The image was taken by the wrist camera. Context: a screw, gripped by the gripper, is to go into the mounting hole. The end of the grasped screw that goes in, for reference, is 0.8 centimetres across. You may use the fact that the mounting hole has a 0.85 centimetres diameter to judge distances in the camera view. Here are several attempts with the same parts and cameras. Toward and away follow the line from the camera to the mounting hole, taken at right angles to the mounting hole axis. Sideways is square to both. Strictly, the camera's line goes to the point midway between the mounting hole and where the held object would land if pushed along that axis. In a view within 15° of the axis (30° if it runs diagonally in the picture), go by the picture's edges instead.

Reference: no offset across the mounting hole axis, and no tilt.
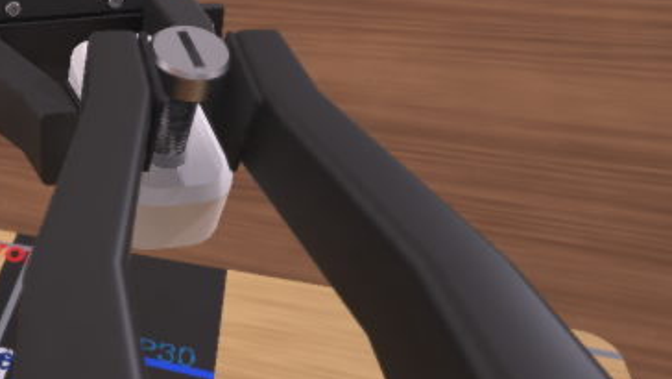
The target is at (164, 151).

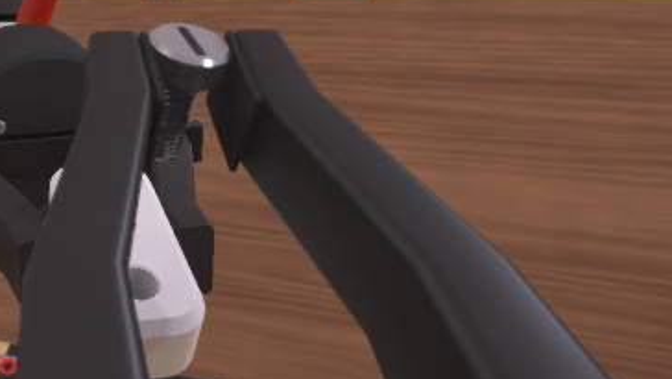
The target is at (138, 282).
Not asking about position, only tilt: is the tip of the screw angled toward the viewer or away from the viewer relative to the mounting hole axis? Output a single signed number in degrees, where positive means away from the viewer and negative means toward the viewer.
-5
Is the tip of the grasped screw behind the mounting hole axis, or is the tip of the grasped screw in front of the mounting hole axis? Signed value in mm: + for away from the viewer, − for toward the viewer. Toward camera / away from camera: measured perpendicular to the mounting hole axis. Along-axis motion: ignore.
9.6
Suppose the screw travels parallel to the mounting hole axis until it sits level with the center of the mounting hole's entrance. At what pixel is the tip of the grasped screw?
(140, 248)

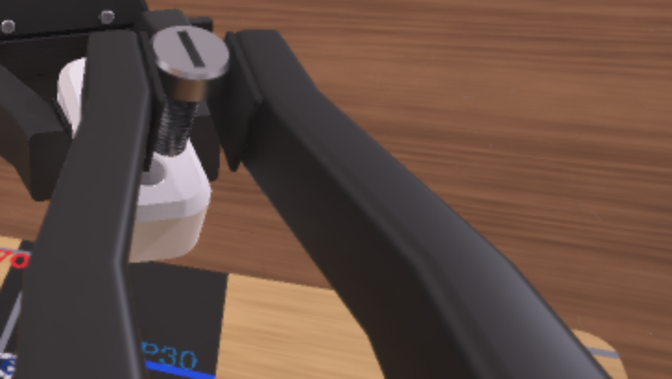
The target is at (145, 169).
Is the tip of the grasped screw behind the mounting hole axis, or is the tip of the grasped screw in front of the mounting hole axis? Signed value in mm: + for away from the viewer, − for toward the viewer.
-1.4
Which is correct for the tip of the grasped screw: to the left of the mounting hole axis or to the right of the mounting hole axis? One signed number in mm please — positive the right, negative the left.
3.1
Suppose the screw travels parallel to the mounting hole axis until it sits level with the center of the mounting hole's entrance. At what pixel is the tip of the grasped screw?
(159, 177)

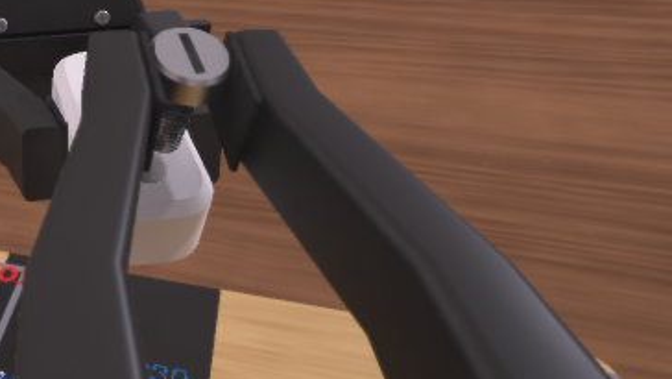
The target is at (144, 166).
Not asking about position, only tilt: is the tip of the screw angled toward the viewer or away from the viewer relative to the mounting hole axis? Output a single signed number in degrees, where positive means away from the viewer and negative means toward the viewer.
5
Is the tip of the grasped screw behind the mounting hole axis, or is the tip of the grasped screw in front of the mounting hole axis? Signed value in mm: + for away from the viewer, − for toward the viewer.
5.0
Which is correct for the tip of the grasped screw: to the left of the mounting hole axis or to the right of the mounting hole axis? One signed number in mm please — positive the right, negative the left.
2.0
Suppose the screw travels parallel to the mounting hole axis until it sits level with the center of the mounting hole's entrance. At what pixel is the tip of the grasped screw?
(158, 151)

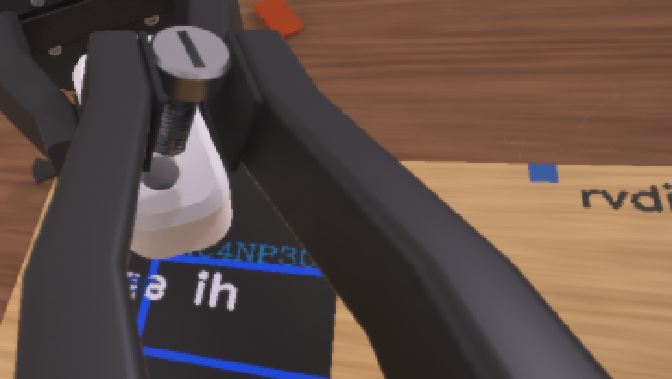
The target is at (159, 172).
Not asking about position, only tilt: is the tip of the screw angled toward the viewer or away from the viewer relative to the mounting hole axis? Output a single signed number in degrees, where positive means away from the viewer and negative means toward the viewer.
-10
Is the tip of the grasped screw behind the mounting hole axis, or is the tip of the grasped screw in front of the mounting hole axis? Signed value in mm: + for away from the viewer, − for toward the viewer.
0.2
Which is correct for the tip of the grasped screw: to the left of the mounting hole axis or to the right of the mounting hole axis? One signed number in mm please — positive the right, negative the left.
2.8
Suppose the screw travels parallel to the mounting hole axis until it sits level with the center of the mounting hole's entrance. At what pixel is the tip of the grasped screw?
(171, 169)
